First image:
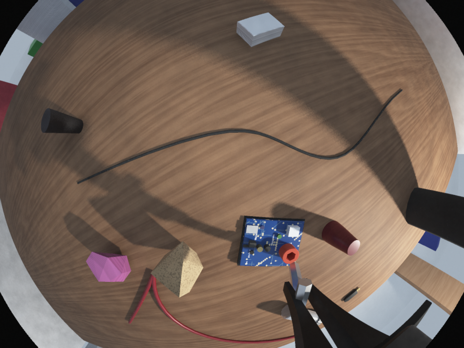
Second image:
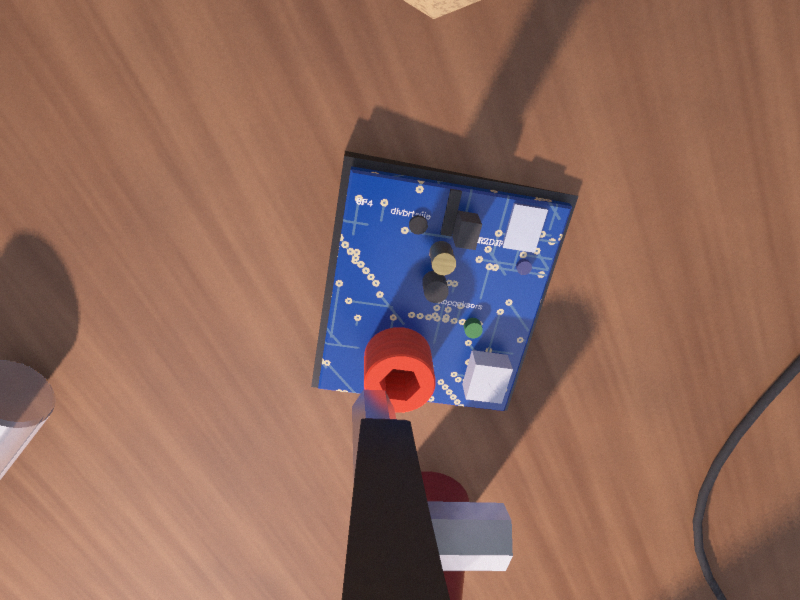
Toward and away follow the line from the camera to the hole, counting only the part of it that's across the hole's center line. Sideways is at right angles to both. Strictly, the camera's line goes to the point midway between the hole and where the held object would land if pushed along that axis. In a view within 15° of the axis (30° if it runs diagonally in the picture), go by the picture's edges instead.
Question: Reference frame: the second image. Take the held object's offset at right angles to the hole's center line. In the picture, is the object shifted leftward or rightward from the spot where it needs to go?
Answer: It's shifted leftward.
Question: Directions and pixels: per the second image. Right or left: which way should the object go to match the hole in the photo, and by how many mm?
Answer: Right, 7 mm
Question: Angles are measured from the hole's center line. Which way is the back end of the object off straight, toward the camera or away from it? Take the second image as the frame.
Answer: Toward the camera, by 16°.
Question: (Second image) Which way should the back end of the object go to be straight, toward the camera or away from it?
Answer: Away from the camera, by 16°.
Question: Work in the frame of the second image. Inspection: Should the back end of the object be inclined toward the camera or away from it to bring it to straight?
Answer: The back end should be inclined 16° away from the camera.
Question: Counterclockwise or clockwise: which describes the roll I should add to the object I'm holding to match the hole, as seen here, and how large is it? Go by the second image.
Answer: Clockwise, 5°.
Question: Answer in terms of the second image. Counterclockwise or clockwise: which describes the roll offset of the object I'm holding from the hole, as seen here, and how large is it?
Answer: Counterclockwise, 5°.
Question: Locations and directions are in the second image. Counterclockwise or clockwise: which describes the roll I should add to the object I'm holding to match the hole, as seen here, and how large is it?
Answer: Clockwise, 5°.
